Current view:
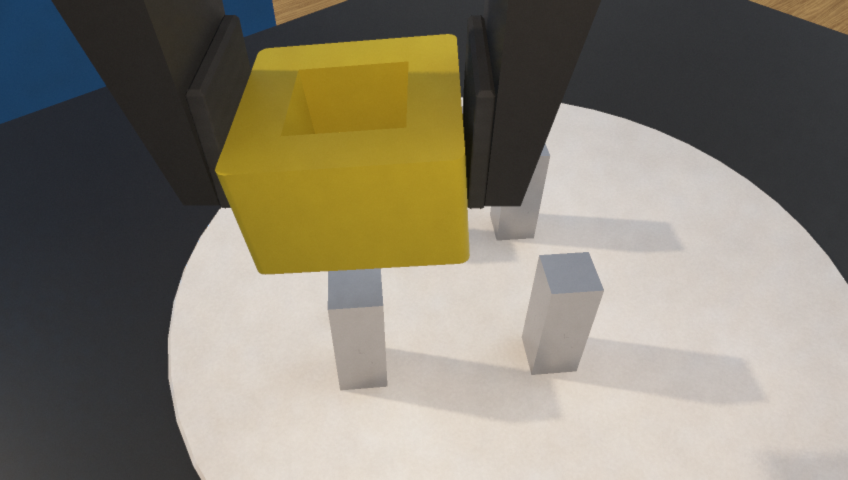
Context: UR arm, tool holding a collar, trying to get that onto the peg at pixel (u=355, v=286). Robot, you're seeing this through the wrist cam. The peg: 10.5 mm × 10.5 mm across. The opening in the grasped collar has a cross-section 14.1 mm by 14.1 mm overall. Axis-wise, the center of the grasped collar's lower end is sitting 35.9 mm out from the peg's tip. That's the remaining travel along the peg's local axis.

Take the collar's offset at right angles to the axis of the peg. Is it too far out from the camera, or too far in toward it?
Too far in toward the camera, 15.2 mm.
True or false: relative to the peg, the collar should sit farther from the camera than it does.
True
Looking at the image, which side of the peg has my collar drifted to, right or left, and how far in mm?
Right, 3.4 mm
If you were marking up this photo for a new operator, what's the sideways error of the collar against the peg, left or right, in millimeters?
Right, 3.4 mm
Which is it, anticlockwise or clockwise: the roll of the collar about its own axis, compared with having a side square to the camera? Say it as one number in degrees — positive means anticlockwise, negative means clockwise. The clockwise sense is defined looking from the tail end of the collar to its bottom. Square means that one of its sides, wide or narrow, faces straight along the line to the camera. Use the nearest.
-11
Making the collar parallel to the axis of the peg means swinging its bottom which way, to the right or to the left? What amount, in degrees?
6° left
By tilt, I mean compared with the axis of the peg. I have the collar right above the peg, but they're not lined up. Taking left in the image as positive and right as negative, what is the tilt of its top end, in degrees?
6°
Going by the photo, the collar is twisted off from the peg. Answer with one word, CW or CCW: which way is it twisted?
CW
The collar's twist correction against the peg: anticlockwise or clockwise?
The twist correction is anticlockwise.
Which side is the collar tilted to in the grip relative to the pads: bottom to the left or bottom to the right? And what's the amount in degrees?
5° right
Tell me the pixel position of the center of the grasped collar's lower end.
(368, 198)
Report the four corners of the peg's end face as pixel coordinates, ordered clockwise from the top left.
(328, 268), (380, 265), (383, 305), (327, 309)
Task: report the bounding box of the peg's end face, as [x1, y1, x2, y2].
[327, 265, 383, 309]
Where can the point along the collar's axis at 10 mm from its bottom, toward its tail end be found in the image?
(357, 139)
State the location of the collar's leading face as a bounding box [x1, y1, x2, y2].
[255, 133, 470, 276]
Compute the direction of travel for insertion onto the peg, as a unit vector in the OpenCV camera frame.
[-0.01, 0.71, 0.71]
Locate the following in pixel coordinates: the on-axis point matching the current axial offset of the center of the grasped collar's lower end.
(339, 135)
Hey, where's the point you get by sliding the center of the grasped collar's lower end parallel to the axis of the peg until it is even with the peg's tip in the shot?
(378, 349)
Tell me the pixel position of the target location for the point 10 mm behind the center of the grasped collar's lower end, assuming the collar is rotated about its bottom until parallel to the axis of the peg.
(364, 138)
